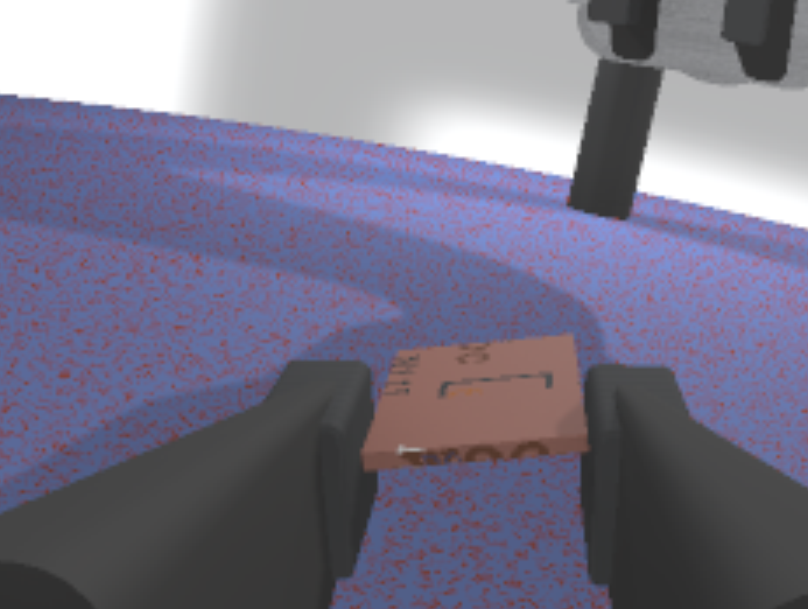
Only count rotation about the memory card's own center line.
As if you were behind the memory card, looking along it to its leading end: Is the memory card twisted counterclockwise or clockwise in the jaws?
Counterclockwise
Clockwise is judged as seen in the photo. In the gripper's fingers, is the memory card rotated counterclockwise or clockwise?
Counterclockwise
